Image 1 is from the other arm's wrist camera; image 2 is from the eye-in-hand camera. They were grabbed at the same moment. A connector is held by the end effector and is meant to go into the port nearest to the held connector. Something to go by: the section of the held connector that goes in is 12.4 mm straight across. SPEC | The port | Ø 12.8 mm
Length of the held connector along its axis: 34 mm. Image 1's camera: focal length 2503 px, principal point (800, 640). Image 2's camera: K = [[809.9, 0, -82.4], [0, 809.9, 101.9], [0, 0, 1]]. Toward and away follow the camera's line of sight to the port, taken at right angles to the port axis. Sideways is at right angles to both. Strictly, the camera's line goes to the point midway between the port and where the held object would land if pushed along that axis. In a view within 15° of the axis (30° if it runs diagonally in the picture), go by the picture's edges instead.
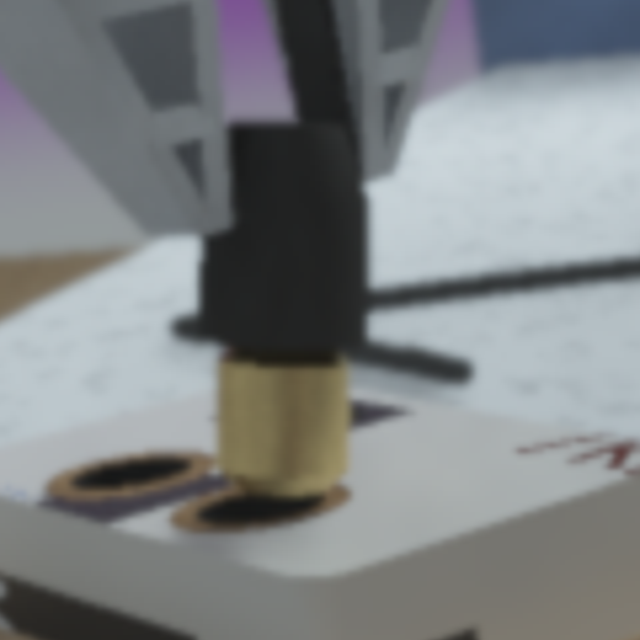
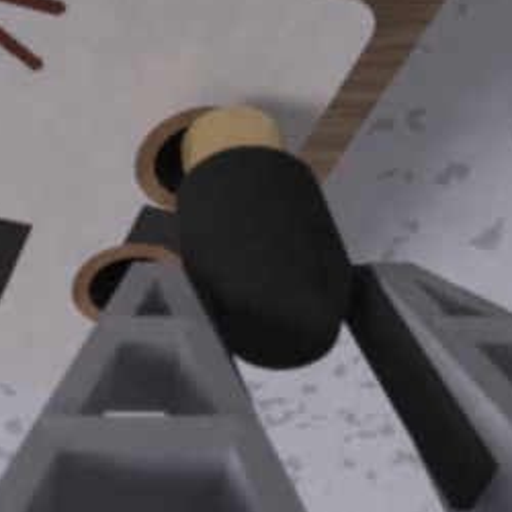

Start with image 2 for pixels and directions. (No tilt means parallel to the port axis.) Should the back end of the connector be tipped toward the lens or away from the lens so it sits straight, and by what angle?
Away from the lens, 9°

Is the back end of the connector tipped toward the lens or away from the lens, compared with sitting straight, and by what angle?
Toward the lens, 9°

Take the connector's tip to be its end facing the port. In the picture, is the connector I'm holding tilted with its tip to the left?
No

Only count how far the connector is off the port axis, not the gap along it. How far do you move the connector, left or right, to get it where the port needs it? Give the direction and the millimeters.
4.5 mm left

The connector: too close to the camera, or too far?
Too close

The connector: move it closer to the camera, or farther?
Farther
